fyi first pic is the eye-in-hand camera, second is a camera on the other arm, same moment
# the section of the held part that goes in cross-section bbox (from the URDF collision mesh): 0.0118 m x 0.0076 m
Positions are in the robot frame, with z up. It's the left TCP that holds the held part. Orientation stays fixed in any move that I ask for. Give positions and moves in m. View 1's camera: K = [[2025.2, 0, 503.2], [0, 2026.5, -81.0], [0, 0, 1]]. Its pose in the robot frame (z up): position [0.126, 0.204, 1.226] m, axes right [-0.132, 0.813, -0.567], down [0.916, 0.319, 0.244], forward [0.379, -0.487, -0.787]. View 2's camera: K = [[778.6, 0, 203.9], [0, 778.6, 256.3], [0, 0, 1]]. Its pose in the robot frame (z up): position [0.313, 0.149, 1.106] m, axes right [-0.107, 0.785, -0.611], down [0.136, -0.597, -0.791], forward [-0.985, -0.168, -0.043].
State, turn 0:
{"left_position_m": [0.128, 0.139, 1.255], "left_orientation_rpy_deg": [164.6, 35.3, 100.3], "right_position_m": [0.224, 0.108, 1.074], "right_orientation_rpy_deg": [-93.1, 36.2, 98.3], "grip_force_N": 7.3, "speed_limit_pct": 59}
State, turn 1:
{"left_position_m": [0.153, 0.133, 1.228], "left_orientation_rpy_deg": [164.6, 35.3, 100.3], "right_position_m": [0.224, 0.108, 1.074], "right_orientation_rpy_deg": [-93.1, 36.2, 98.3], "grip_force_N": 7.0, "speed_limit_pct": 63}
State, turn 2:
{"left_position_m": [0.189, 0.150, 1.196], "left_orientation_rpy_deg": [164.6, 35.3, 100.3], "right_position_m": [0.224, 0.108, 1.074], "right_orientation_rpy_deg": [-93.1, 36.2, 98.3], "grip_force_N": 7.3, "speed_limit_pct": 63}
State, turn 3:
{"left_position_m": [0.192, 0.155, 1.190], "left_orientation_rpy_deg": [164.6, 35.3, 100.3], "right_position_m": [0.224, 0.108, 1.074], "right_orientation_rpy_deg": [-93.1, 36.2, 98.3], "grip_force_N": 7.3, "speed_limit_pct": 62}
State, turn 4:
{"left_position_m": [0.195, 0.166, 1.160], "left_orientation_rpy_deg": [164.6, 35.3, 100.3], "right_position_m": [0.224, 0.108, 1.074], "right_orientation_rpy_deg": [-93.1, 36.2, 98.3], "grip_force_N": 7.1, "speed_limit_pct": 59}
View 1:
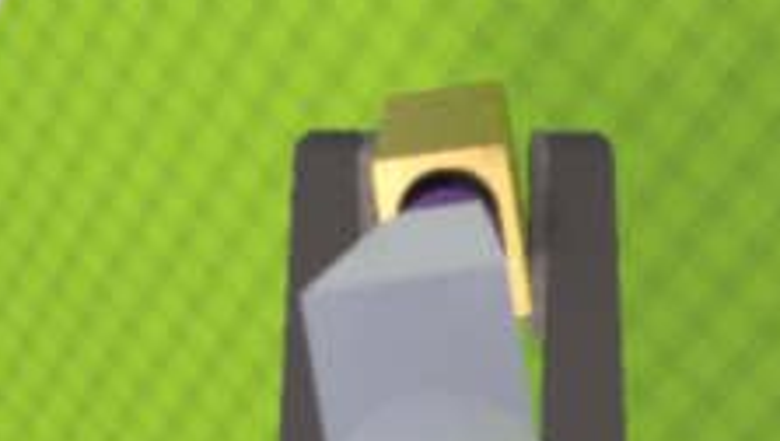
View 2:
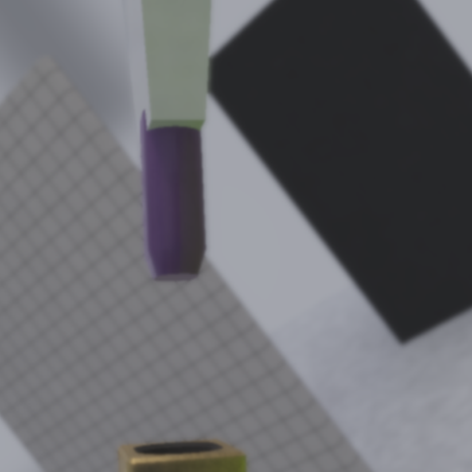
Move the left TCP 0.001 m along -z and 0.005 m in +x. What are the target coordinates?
[0.200, 0.166, 1.159]
